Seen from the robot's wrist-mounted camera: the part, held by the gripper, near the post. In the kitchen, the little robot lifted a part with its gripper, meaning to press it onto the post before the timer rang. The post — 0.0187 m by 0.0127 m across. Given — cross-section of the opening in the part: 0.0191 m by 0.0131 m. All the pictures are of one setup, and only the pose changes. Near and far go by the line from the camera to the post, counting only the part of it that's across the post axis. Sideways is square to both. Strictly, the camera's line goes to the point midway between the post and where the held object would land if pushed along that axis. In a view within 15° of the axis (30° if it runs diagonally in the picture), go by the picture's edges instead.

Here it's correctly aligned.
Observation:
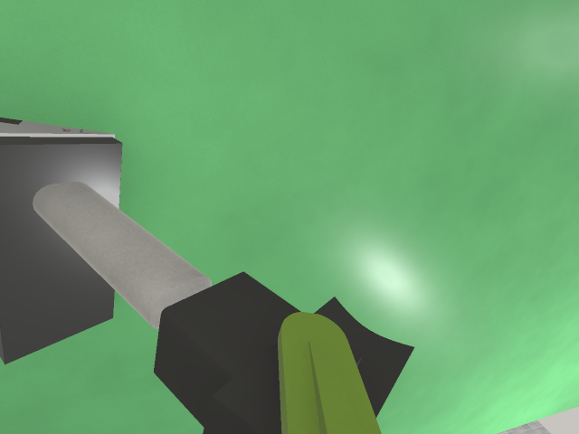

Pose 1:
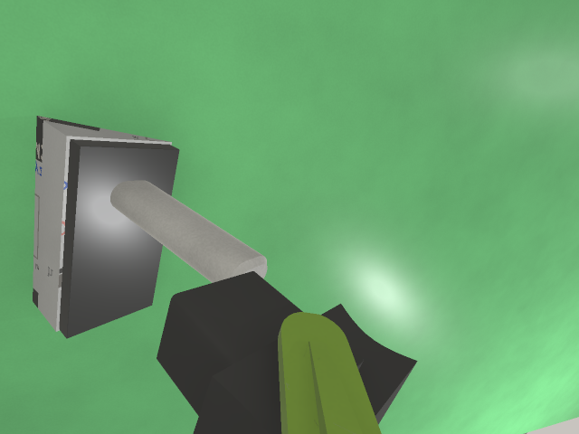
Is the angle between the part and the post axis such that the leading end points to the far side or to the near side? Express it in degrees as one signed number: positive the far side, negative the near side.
+3
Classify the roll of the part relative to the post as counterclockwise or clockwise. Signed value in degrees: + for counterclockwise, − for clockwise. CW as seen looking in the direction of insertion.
-1
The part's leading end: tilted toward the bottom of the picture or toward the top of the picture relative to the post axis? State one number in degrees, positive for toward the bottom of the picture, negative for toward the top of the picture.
-5
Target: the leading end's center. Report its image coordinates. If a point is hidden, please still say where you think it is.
(209, 311)

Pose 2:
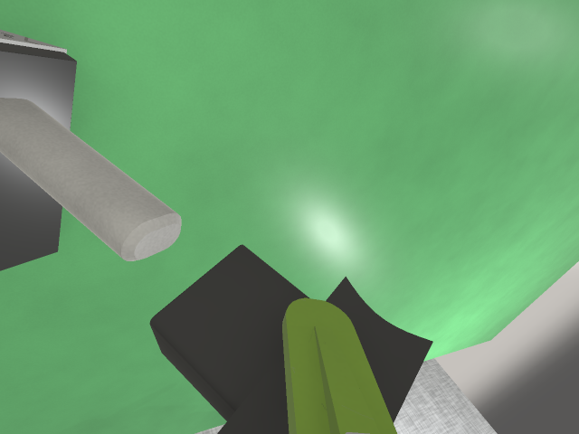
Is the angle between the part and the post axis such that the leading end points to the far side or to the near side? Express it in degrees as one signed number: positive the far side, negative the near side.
+2
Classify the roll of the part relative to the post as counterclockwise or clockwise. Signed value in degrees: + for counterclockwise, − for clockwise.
+24
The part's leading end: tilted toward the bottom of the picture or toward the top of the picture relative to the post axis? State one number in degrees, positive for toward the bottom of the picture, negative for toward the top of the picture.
-2
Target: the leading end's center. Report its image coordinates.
(202, 297)
